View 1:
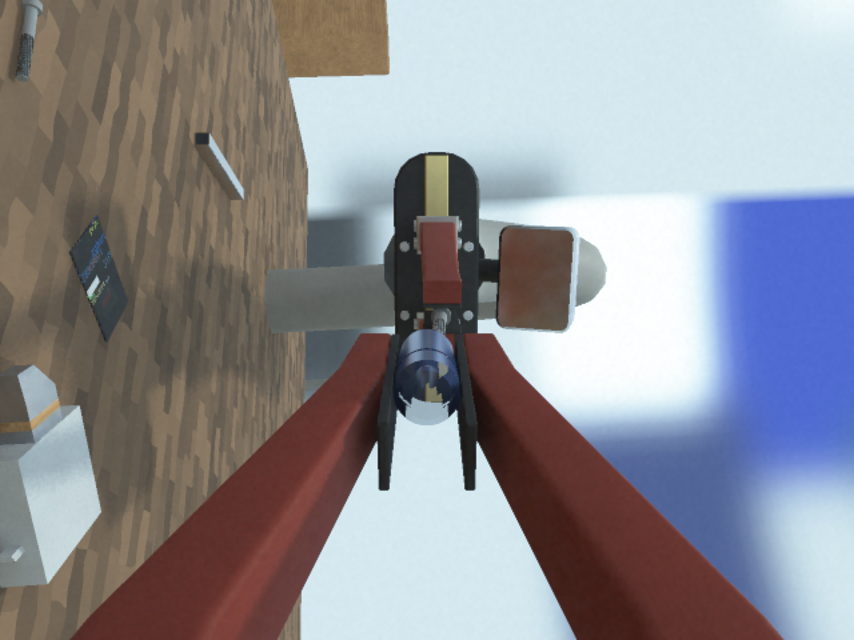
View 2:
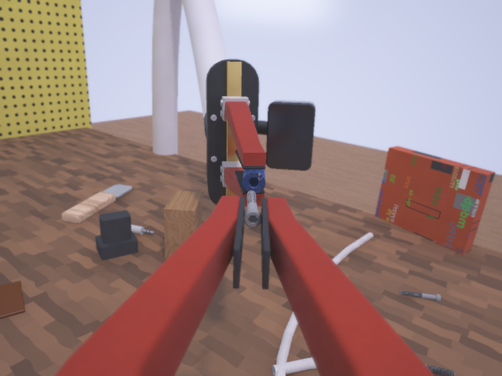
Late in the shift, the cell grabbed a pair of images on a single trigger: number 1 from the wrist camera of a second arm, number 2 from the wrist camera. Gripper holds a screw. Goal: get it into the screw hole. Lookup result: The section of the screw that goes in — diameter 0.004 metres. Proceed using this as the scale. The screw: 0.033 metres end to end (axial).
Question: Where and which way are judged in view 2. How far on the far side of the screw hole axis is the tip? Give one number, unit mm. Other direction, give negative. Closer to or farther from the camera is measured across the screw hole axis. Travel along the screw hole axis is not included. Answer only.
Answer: -2.7
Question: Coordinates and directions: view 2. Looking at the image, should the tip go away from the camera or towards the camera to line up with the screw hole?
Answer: away
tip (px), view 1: [437, 336]
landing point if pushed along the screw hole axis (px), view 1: [439, 359]
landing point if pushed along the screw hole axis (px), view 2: [252, 177]
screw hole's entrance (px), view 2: [253, 182]
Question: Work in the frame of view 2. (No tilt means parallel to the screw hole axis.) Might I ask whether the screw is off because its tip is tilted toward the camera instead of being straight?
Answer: No
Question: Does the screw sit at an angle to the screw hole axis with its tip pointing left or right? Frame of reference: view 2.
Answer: left
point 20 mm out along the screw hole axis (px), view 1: [426, 338]
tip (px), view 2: [251, 194]
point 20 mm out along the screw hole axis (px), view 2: [253, 195]
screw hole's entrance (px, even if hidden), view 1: [426, 354]
